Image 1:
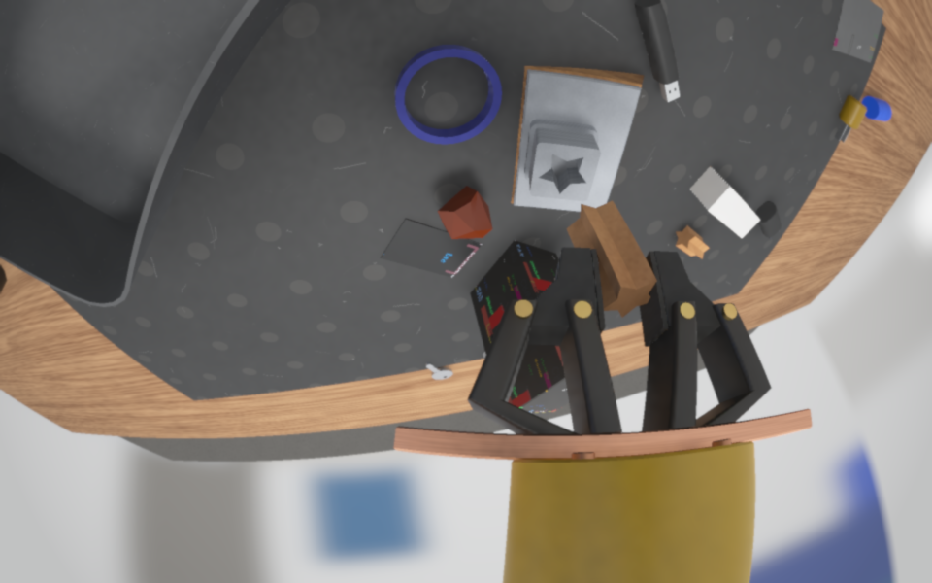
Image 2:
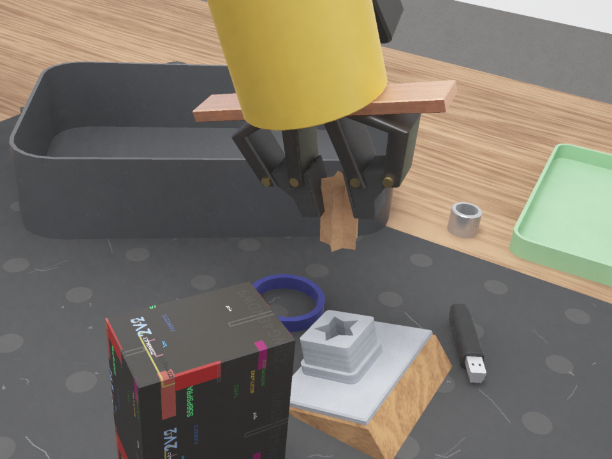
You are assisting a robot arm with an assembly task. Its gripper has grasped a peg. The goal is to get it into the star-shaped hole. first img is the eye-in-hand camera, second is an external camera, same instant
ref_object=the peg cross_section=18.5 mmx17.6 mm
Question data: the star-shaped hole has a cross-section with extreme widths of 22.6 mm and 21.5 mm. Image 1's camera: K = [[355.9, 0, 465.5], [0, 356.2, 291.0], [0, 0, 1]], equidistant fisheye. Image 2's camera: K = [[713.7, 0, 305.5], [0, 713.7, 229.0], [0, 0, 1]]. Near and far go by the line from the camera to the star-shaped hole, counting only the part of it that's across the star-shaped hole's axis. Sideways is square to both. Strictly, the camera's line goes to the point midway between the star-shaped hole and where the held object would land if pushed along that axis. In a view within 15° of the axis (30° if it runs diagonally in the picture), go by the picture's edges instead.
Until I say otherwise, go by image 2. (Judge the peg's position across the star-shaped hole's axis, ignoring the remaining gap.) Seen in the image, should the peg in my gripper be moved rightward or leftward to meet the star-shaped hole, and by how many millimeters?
Leftward, 8.5 mm

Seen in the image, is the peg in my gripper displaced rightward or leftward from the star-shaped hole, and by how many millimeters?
Rightward, 8.5 mm

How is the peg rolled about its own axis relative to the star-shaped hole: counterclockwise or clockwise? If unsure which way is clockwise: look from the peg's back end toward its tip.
Counterclockwise

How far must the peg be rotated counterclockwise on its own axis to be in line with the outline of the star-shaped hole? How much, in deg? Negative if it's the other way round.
-5

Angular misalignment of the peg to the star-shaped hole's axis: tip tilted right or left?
Left

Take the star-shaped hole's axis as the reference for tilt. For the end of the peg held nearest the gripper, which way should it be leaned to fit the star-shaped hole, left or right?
left

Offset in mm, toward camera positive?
-7.2 mm

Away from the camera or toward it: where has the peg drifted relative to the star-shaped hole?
Away from it

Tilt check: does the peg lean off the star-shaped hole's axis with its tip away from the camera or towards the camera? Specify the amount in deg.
Away, 7 degrees
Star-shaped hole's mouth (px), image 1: [564, 173]
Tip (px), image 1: [592, 219]
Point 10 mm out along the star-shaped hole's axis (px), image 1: [567, 186]
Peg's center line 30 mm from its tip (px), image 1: [627, 290]
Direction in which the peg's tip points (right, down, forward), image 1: [-0.12, -0.80, 0.59]
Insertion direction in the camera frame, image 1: [0.09, -0.80, 0.59]
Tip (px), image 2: [340, 242]
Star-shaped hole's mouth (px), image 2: [337, 328]
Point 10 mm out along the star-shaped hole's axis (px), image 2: [334, 310]
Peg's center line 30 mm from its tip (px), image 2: [342, 186]
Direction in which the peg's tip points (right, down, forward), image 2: [-0.01, 0.87, 0.50]
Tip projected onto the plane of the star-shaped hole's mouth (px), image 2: [352, 318]
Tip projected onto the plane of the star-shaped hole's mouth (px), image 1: [575, 154]
